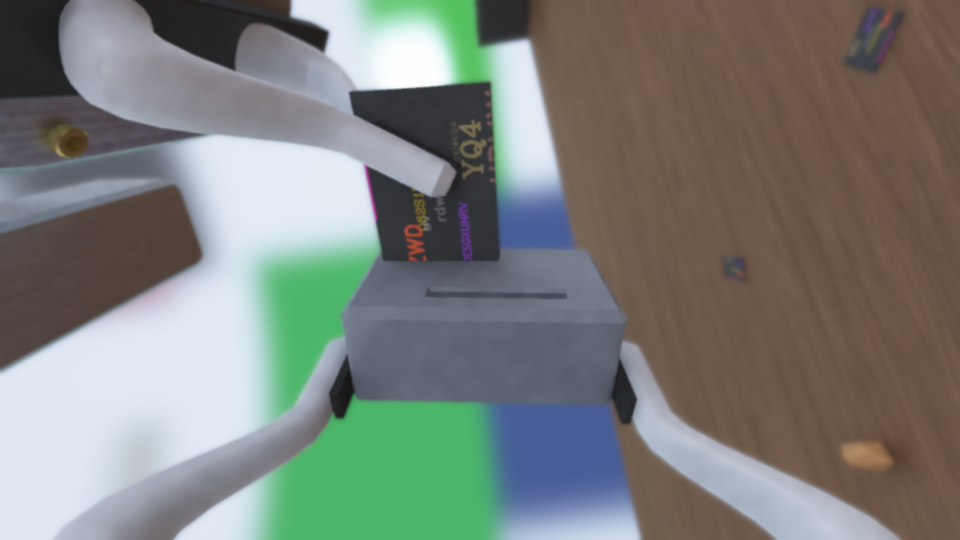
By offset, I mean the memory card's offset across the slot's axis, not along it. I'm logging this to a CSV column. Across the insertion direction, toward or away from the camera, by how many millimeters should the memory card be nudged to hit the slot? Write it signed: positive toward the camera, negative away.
13
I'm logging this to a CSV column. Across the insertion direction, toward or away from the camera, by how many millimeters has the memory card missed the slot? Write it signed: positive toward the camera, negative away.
-13
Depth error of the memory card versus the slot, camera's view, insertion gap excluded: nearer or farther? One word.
farther
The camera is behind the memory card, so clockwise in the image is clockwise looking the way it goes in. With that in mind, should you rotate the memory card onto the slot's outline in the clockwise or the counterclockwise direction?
Rotate it in the counterclockwise direction.
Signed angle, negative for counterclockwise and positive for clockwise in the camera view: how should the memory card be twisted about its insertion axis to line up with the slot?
-7°
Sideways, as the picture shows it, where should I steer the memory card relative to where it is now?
Further right
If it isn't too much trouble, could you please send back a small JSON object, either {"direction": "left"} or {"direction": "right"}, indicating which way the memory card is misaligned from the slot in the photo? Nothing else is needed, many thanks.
{"direction": "left"}
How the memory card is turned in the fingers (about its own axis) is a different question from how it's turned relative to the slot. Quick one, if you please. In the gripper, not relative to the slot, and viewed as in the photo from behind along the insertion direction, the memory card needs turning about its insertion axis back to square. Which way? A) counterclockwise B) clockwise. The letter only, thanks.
A
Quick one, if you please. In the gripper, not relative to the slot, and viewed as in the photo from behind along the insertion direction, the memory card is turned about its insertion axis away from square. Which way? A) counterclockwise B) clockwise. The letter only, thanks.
B
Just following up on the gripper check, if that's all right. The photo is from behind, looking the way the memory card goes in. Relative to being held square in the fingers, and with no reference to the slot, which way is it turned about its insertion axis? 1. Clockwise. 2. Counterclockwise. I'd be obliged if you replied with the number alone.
1
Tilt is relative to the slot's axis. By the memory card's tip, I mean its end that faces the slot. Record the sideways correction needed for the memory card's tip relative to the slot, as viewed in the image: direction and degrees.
Left, 4°
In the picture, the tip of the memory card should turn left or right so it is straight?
left
